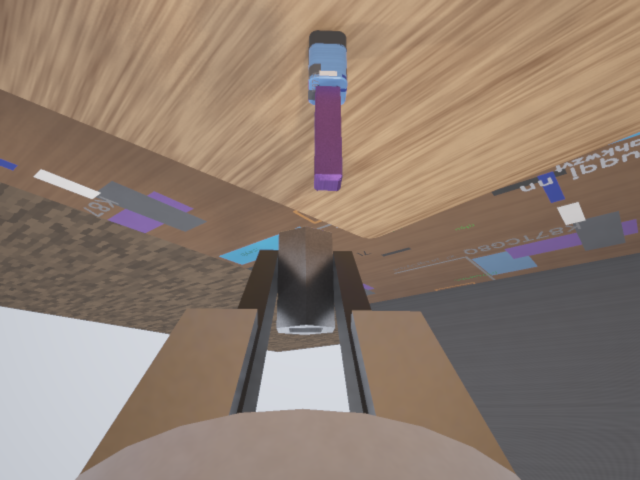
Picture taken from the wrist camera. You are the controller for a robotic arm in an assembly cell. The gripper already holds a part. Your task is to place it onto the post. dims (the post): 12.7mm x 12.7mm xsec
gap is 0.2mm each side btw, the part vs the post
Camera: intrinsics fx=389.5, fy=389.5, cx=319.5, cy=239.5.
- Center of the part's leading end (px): [305, 237]
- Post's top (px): [327, 185]
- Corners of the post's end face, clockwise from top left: [316, 179], [340, 179], [338, 191], [316, 191]
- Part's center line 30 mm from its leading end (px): [305, 306]
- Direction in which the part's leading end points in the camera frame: [-0.02, -0.93, 0.36]
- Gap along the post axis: 26.1 mm
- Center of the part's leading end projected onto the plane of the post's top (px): [306, 186]
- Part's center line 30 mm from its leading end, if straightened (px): [304, 305]
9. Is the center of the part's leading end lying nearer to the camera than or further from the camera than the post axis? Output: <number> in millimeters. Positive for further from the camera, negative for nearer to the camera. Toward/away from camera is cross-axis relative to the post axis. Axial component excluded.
+0.5
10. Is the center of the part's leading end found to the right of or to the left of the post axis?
Left
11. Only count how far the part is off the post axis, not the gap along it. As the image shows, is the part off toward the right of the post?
No
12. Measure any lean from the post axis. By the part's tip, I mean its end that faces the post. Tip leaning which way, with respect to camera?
Toward the camera.
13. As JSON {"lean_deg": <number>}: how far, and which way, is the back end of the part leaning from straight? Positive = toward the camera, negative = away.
{"lean_deg": -3}
